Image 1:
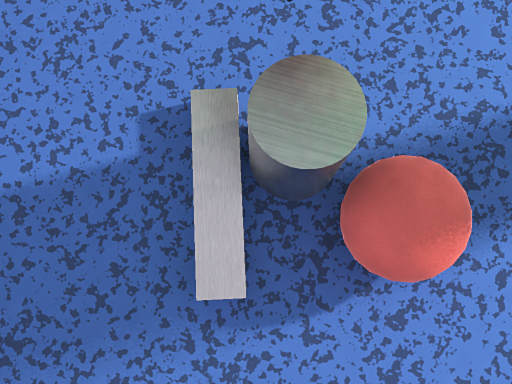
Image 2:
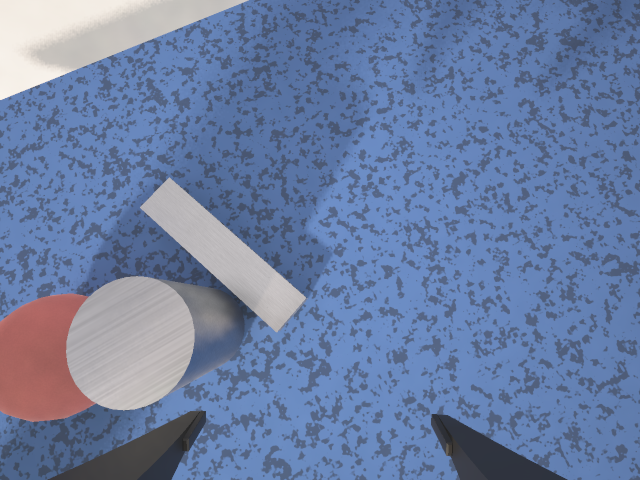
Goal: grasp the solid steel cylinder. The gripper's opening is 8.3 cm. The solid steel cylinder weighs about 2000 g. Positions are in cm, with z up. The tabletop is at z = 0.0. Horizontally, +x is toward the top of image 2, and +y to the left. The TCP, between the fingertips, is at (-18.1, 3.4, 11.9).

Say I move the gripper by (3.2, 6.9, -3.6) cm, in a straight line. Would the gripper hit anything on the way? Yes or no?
Yes

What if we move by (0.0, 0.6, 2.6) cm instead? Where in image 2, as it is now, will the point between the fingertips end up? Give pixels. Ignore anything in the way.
(295, 445)

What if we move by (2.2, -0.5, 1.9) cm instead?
(332, 362)

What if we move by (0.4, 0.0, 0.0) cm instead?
(317, 404)

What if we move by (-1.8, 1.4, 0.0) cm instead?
(280, 470)
